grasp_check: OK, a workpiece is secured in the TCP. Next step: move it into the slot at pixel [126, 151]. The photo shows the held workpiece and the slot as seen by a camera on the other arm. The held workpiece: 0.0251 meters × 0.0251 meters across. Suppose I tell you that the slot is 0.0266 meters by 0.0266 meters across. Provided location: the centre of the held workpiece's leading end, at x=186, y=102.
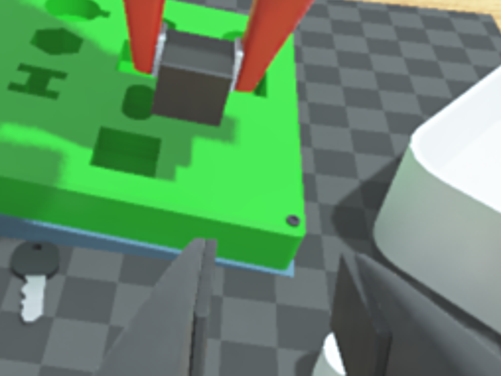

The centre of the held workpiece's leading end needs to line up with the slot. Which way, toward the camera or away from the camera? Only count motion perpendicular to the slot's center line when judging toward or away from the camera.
Away
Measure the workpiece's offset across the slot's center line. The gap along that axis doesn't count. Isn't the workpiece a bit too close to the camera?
Yes
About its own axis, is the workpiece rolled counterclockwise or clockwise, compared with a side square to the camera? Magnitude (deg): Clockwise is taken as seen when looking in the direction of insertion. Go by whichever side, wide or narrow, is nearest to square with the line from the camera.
4° counterclockwise
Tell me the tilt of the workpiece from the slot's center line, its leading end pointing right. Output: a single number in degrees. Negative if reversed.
0
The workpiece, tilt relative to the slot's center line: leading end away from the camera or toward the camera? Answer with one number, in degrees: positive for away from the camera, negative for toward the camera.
0
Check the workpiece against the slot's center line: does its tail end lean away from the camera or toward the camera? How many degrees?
0°
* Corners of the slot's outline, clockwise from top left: x=100, y=126, x=162, y=138, x=154, y=178, x=88, y=165
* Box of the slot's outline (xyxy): [88, 126, 162, 178]
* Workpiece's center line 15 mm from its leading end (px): x=195, y=67
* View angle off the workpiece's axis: 56°
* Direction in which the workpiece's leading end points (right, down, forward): [-0.15, 0.70, 0.70]
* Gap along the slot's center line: 32.2 mm
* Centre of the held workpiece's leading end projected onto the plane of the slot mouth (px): x=171, y=167
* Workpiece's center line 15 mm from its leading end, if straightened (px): x=195, y=67
